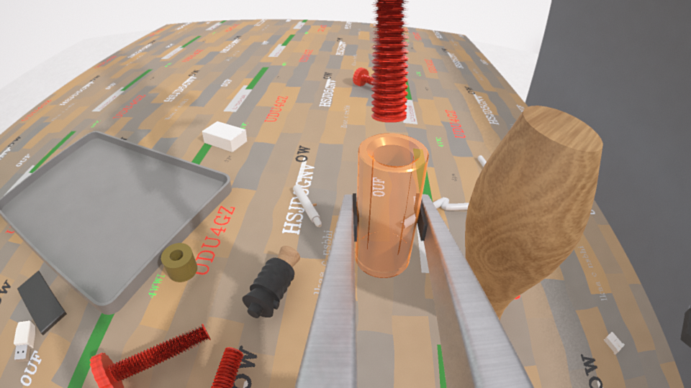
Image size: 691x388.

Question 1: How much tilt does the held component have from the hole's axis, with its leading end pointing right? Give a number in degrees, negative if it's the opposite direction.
3.0

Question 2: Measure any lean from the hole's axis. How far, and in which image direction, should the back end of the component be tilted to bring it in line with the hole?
3.0° to the right

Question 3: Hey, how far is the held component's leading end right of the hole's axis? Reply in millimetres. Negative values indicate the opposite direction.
-2.4

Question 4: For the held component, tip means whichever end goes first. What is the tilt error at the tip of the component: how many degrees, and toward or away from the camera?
11.3° toward the camera

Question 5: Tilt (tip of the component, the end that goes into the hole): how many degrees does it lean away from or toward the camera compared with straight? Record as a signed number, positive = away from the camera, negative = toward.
-11.3°

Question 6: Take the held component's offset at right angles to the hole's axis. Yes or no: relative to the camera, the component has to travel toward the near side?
Yes

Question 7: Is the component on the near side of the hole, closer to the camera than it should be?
No

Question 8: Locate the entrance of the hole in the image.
x=393, y=150

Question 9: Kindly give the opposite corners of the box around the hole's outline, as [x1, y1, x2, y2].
[373, 139, 414, 162]

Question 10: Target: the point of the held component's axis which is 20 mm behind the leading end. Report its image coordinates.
x=389, y=57

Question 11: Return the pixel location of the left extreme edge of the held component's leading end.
x=371, y=117

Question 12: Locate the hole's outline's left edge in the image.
x=373, y=148

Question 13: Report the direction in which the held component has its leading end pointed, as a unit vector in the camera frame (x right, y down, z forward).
[0.02, 0.88, 0.48]

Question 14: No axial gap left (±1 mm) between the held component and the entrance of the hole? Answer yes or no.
No

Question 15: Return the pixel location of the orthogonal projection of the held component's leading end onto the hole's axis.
x=395, y=128

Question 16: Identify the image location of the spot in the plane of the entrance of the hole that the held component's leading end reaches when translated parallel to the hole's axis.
x=387, y=139
